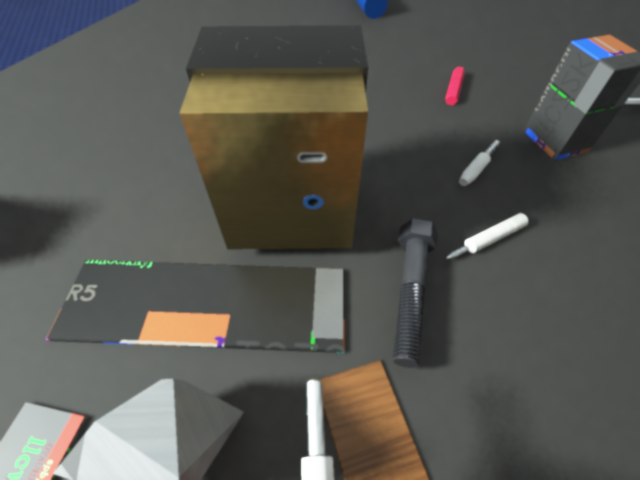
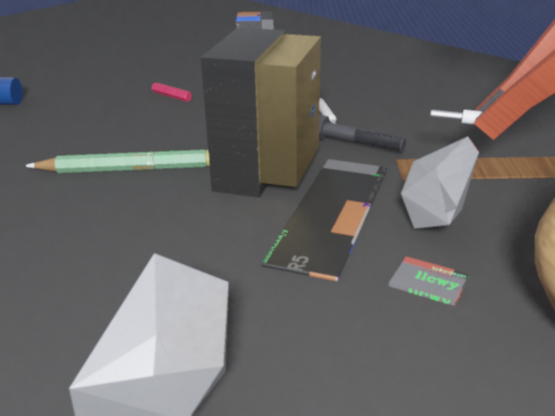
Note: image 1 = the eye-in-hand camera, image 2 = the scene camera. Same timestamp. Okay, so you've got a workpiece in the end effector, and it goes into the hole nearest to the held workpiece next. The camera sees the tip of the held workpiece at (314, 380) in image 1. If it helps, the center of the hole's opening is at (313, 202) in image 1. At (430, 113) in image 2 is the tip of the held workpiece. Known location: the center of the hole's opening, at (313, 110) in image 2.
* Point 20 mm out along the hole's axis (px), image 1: (313, 243)
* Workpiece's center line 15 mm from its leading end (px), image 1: (316, 444)
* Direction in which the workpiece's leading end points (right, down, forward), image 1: [-0.05, -0.82, 0.57]
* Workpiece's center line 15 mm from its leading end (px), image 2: (457, 116)
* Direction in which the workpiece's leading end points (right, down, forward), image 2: [-0.97, -0.13, 0.21]
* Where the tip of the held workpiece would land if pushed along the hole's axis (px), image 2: (313, 102)
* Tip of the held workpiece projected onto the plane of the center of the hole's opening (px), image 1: (313, 193)

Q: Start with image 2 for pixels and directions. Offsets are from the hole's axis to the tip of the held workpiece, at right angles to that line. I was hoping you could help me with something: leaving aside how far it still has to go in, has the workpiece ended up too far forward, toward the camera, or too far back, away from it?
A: forward

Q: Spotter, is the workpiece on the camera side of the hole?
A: Yes

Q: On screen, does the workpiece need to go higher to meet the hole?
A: No

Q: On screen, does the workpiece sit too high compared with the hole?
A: Yes

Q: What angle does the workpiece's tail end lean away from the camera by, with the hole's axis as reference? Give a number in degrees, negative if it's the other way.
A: 2

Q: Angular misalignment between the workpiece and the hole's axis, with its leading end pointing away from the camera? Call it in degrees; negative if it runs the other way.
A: -2
